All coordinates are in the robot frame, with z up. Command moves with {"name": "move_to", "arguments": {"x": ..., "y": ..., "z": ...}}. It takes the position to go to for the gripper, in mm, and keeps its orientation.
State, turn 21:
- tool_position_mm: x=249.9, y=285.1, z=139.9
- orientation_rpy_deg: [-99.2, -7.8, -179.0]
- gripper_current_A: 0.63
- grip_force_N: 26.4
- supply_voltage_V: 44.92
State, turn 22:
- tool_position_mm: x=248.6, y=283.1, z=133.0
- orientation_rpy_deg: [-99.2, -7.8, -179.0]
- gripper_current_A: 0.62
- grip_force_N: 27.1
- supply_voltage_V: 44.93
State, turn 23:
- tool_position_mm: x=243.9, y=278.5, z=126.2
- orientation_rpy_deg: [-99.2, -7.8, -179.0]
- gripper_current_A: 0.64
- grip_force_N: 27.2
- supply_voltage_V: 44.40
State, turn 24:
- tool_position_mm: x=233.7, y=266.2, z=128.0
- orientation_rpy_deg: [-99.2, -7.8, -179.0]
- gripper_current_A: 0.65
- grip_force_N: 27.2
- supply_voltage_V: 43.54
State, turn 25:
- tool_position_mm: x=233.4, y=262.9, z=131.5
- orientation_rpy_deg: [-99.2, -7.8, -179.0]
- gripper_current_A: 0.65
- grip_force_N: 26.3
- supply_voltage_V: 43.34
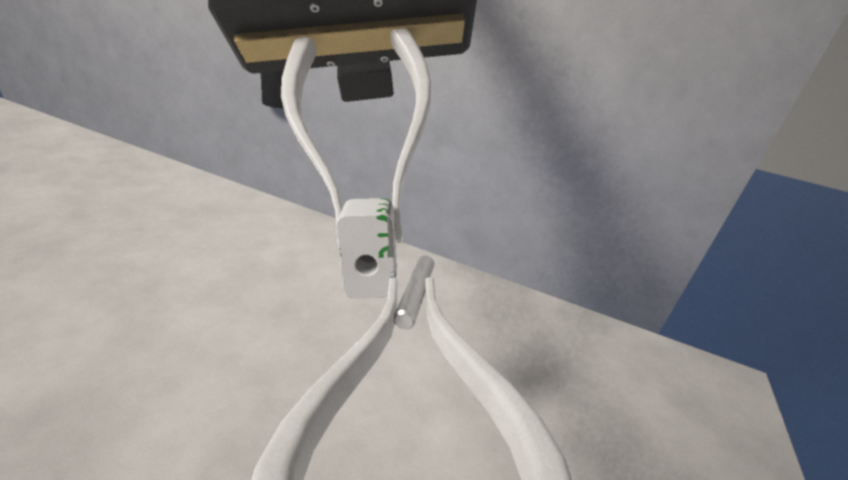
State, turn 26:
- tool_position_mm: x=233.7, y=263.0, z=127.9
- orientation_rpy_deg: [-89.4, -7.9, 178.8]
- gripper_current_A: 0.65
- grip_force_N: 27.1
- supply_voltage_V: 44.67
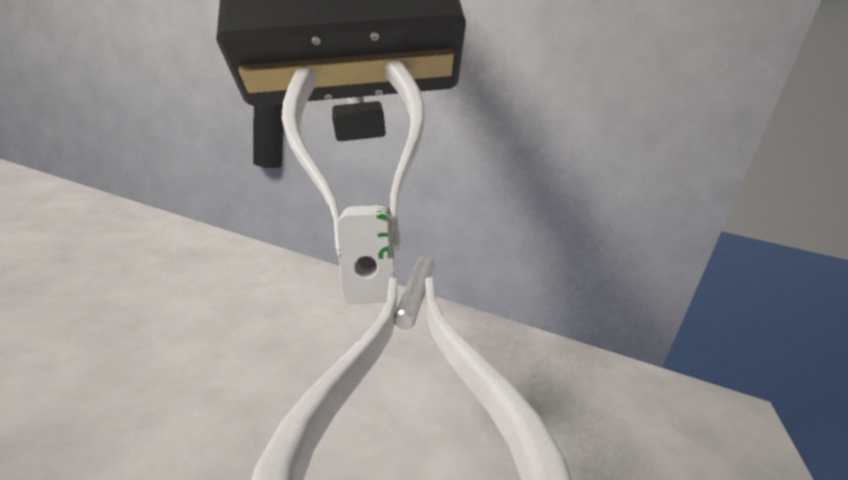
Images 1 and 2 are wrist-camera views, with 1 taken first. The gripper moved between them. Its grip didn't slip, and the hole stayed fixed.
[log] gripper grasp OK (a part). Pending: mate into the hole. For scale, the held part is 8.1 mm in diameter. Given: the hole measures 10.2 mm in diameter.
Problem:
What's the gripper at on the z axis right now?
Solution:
127.9 mm
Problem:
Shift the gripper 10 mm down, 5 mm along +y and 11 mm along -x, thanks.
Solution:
{"name": "move_to", "arguments": {"x": 222.7, "y": 268.0, "z": 117.9}}
